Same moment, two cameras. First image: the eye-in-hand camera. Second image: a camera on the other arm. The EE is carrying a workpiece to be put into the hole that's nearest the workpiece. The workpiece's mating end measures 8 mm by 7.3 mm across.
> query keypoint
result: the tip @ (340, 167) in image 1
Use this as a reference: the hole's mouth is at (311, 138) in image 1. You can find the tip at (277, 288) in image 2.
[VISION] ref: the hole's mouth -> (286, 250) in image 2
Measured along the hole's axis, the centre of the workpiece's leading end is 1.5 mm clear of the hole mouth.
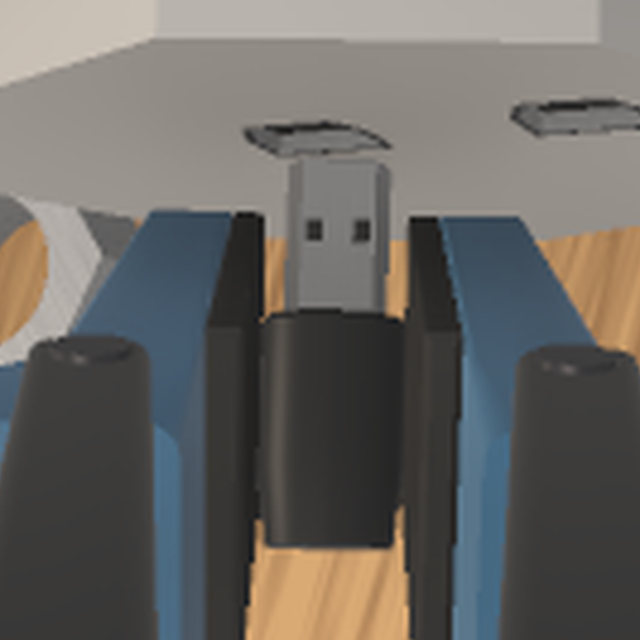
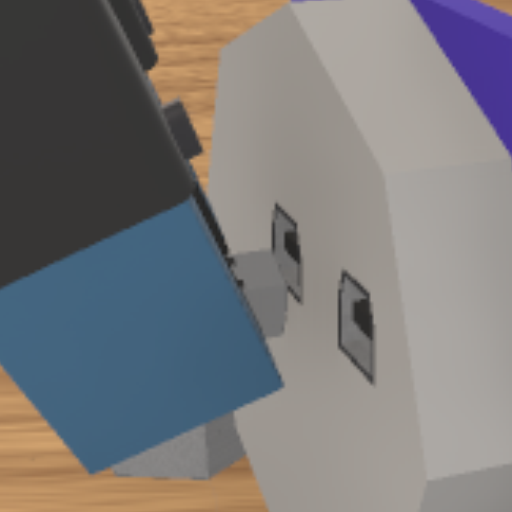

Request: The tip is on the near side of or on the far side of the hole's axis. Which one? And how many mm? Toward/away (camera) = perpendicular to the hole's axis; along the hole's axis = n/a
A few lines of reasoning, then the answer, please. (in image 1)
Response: Image 1: tip at (340, 167), hole at (311, 138)
Image 2: tip at (277, 288), hole at (286, 250)
Let g be the gap along the axis, d the offset away from image 1's camera, and s the offset to the right in image 1
s ≈ 2.3 mm
In image 1 it looks 2.2 mm out along the axis: 0.97 g + 0.23 d = 2.2
In image 2 it looks 4.0 mm across the axis (down is positive): 0.68 d + 0.73 s = 4.0
Solving: g = 1.5 mm, d = 3.4 mm
Final answer: 3.4 mm to the far side
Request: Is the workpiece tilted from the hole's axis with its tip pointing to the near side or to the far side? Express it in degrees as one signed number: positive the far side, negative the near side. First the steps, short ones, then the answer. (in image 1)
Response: If it were straight, the workpiece would be seen about 77° from end-on
It's seen about 78° from end-on
Its tail end leans 78 - 77 = 1° to the far side, so its tip points to the near side
Final answer: -1
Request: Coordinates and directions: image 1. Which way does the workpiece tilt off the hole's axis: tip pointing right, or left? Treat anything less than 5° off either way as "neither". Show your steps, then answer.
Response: Tip at (340, 167)
20 mm back along its center line: (331, 422)
If it were straight, that would be at (334, 422)
The difference has a component of 3.0 px left
At about 13.06 px/mm, that's 3.0 / 13.06 = 0.2 mm
Its tail end leans asin(0.2 / 20) = 1° that way, so its tip points right
Final answer: neither
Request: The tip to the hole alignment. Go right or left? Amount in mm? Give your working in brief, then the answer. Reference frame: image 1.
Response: Tip at (340, 167), hole at (311, 138)
Gap along the axis ≈ 1.5 mm
Pushed straight in, it lands at (340, 149)
Its miss has a component of 29.4 px right
Scale that way ≈ 12.94 px/mm
Offset = 29.4 / 12.94 = 2.3 mm
Final answer: 2.3 mm left
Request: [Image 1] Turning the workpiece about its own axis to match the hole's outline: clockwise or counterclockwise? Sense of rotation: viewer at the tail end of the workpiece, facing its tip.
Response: counterclockwise
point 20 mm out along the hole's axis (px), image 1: (305, 398)
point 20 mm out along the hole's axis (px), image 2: (114, 278)
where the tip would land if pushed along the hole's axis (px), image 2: (289, 286)
